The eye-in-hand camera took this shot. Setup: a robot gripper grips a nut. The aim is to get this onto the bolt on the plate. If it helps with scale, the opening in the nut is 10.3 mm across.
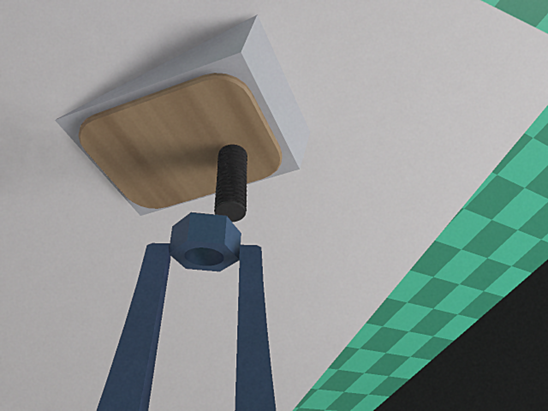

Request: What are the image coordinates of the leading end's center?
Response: (207, 228)
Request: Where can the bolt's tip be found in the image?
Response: (230, 212)
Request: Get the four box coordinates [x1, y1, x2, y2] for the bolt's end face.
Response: [214, 202, 246, 222]
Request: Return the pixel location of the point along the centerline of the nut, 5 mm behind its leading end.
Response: (205, 245)
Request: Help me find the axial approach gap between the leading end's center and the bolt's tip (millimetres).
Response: 16 mm
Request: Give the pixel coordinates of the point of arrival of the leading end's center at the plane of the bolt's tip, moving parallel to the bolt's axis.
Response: (210, 186)
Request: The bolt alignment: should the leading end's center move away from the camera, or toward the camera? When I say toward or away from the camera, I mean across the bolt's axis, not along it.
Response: Away
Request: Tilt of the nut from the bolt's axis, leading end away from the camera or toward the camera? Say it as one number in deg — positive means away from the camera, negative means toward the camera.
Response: -9
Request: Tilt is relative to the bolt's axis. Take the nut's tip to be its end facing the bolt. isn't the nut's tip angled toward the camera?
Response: yes
